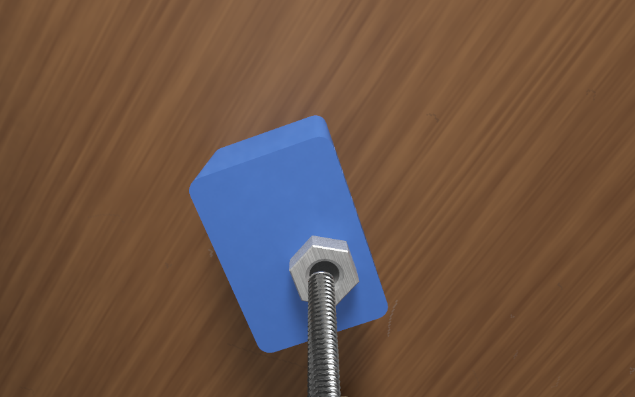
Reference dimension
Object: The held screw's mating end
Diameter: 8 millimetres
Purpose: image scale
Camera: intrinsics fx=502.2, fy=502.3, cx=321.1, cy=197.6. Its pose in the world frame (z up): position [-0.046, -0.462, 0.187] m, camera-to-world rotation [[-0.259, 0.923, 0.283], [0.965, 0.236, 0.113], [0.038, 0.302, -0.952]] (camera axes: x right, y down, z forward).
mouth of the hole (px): [324, 276]
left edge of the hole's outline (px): [309, 278]
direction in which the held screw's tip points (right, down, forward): [-0.02, -0.58, 0.81]
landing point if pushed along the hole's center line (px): [321, 276]
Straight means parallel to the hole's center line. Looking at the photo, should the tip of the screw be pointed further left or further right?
It should be pointed further left.
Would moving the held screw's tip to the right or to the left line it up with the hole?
right
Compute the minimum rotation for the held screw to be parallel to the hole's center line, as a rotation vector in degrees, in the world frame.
[4, -18, 0]
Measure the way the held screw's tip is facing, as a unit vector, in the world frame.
[-0.30, -0.06, -0.95]
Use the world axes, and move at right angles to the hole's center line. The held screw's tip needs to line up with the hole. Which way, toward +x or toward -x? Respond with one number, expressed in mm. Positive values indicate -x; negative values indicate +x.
0
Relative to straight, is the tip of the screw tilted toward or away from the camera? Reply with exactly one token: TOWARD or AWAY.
TOWARD
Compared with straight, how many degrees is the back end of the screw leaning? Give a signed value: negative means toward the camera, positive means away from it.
+18°
